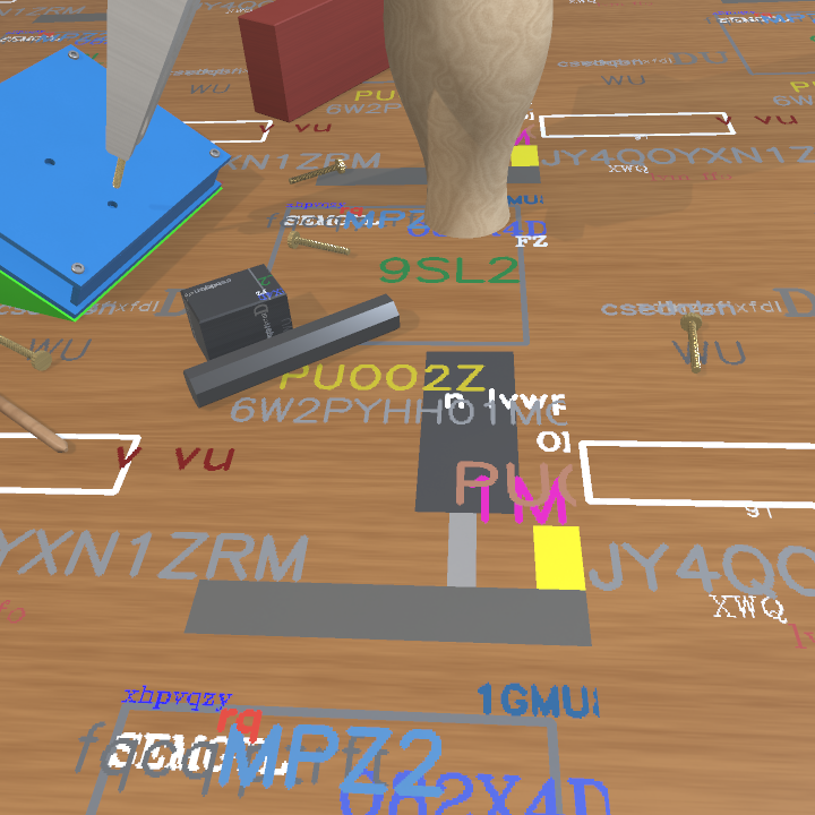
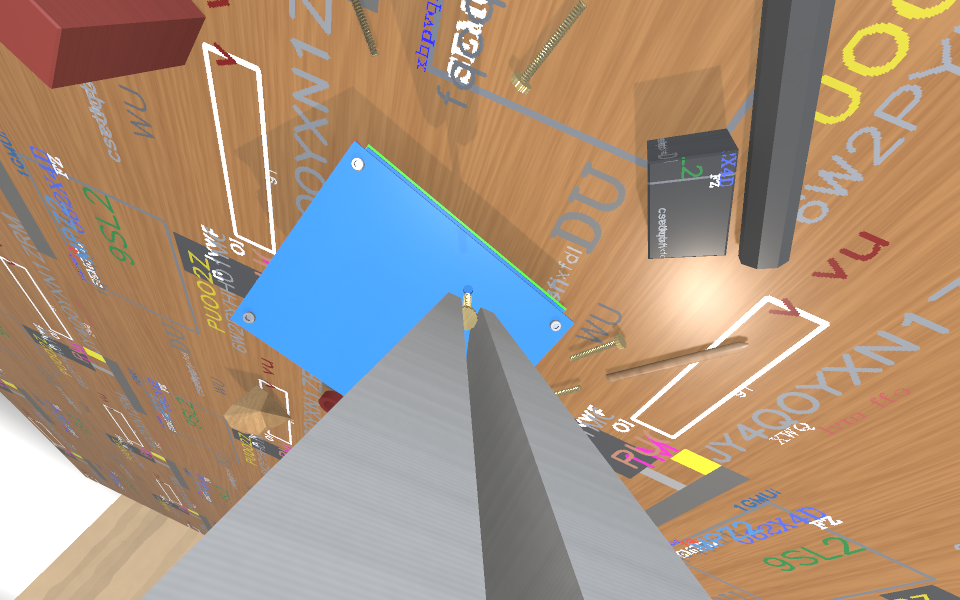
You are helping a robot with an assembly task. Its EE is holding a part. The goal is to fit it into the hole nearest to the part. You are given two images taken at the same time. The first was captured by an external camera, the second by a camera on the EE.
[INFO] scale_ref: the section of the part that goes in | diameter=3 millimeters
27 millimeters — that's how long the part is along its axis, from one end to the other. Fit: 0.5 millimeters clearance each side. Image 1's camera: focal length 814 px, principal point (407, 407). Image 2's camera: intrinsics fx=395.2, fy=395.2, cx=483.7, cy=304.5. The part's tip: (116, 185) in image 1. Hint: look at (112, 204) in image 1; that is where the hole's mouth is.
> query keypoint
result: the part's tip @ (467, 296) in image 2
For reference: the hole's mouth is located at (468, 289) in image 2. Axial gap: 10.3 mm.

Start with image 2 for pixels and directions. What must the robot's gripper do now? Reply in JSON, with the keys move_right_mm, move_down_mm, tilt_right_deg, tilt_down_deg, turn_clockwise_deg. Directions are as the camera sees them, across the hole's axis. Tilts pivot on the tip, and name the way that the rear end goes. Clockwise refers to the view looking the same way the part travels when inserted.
{"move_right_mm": 0.1, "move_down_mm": -0.1, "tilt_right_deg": 0, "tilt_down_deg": 0, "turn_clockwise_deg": 0}
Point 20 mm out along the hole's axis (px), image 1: (120, 167)
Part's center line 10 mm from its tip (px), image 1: (120, 166)
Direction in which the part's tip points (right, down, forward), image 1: [-0.43, 0.51, 0.75]
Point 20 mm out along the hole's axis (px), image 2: (467, 303)
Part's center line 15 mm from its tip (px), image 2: (466, 308)
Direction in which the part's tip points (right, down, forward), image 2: [-0.02, -0.26, 0.96]
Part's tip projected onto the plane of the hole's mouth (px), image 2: (467, 290)
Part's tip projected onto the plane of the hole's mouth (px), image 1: (112, 204)
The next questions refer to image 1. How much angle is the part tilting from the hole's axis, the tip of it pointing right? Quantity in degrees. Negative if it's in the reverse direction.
0
